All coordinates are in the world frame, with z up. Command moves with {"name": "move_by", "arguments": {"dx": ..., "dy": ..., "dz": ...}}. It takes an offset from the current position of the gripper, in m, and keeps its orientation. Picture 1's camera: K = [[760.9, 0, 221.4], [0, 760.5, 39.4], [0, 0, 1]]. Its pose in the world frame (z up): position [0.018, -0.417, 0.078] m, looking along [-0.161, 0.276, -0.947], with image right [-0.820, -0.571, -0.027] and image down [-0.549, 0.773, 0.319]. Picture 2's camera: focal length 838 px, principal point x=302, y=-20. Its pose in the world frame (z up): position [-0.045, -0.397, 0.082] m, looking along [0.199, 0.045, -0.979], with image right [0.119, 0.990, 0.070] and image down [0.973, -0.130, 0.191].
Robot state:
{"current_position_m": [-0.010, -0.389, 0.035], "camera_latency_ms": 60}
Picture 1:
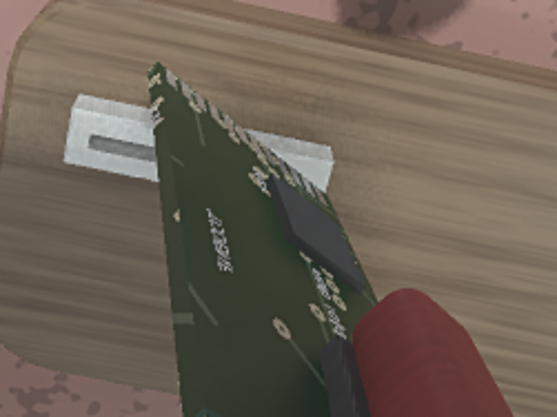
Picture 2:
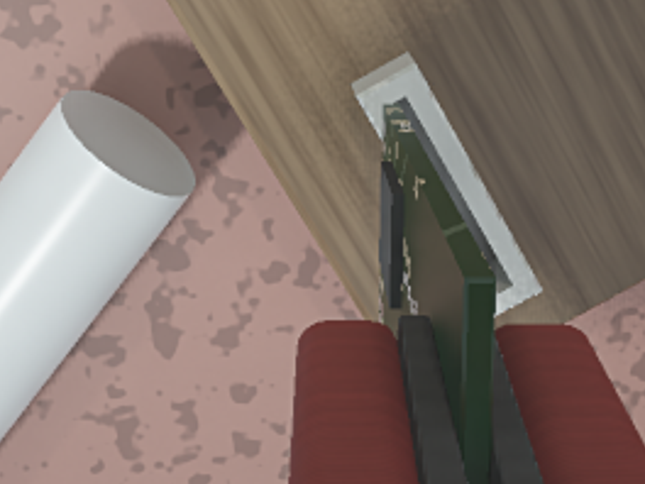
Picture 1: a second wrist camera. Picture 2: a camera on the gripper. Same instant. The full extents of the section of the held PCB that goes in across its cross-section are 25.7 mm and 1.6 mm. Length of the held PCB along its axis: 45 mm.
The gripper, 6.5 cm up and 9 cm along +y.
{"name": "move_by", "arguments": {"dx": 0.000, "dy": 0.090, "dz": 0.065}}

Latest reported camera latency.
60 ms
